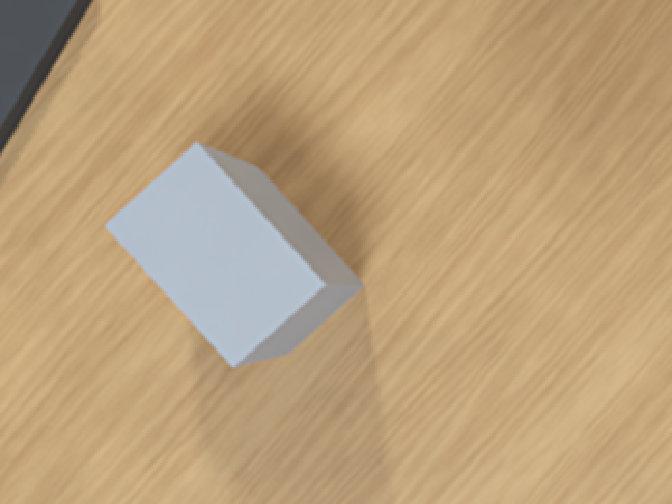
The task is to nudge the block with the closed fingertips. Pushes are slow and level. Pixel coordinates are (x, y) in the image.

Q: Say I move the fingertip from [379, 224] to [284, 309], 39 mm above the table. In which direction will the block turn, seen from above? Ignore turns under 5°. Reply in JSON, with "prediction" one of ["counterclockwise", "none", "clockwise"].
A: {"prediction": "clockwise"}
